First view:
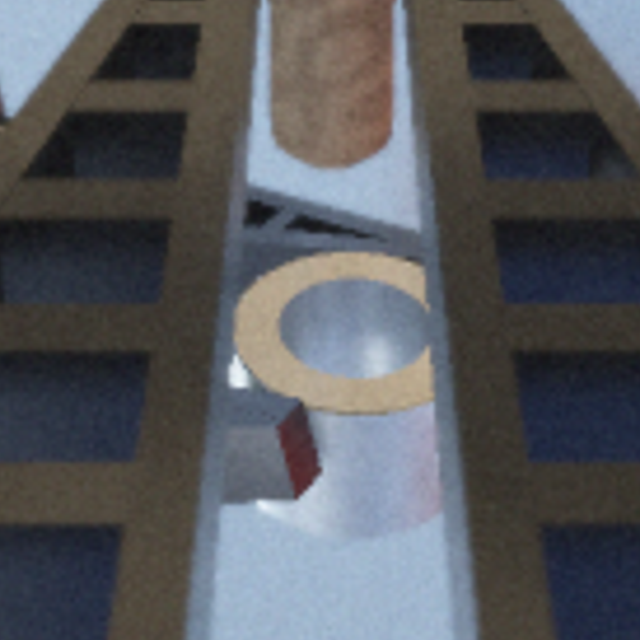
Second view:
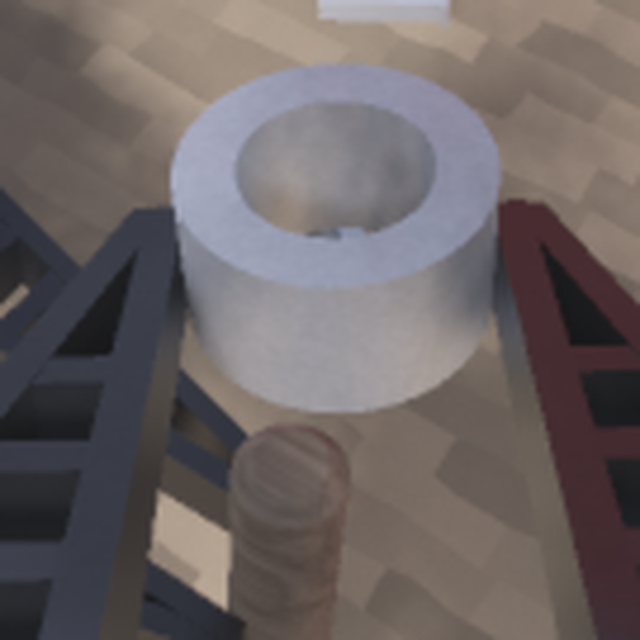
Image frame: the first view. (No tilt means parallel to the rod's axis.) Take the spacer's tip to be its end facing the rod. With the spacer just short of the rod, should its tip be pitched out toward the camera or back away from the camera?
Out toward the camera

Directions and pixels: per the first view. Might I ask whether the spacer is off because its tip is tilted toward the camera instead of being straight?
No

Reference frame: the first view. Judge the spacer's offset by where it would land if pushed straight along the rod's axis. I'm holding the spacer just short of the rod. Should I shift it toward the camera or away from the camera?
I should shift it toward the camera.

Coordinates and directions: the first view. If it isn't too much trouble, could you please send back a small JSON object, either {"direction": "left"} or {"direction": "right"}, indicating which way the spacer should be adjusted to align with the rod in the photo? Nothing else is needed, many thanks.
{"direction": "left"}

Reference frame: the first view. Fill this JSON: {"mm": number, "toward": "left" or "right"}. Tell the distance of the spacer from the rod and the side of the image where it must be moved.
{"mm": 2.3, "toward": "left"}
